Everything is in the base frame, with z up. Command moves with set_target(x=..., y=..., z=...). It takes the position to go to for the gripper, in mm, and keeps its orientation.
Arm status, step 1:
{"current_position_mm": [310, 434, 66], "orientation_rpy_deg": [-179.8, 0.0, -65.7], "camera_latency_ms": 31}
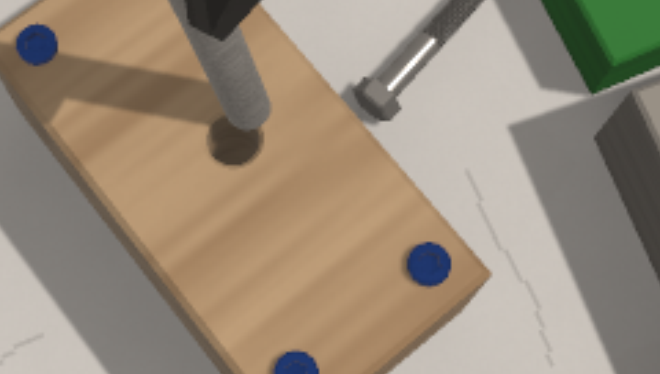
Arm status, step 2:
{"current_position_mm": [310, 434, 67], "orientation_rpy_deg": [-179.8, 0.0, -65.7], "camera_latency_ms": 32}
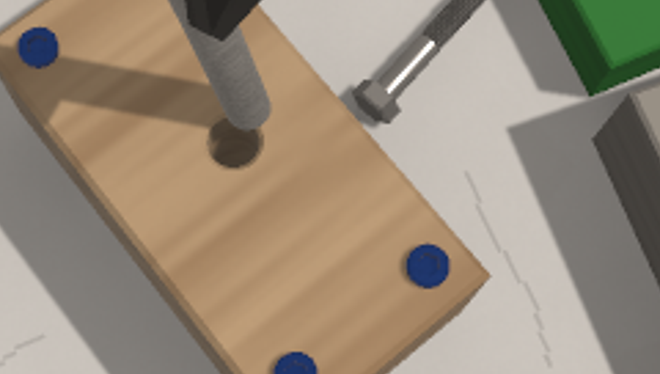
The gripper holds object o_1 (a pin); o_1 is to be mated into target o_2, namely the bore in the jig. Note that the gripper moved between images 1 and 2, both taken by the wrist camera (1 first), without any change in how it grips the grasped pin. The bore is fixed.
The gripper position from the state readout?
[310, 434, 67]

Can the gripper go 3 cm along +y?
set_target(x=310, y=464, z=67)
